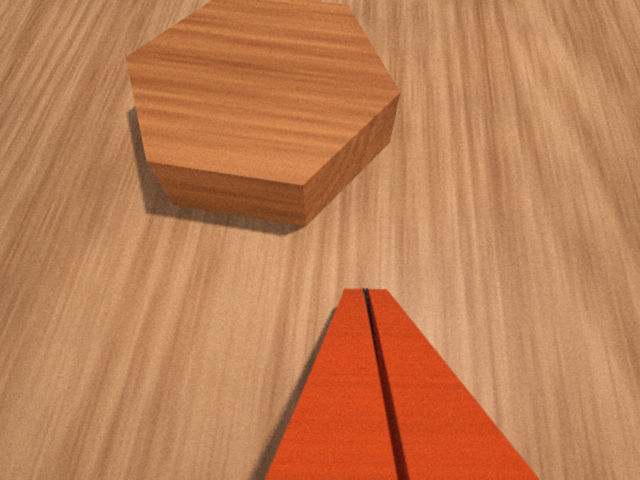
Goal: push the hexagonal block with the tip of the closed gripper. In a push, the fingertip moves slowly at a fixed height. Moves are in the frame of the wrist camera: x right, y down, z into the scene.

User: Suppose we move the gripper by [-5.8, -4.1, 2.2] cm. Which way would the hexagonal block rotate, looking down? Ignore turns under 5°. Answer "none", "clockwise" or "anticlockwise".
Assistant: clockwise

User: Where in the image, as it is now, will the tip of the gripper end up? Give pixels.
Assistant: [178, 160]

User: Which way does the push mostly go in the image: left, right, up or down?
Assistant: left

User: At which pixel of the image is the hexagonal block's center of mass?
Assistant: [263, 101]
